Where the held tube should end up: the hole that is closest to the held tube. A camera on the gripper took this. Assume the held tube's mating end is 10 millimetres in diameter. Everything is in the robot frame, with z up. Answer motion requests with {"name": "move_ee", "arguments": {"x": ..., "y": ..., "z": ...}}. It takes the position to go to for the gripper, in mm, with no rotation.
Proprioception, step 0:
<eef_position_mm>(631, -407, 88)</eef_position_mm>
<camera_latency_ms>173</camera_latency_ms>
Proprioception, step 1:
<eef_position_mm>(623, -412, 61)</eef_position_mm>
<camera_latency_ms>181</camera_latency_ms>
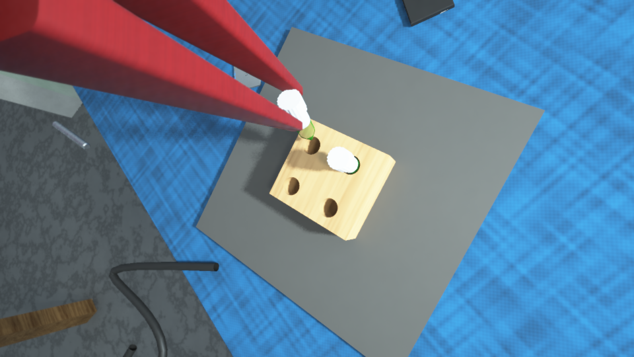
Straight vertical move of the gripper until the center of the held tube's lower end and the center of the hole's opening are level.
{"name": "move_ee", "arguments": {"x": 623, "y": -412, "z": 54}}

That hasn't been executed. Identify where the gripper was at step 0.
(631, -407, 88)

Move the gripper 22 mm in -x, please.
{"name": "move_ee", "arguments": {"x": 601, "y": -412, "z": 61}}
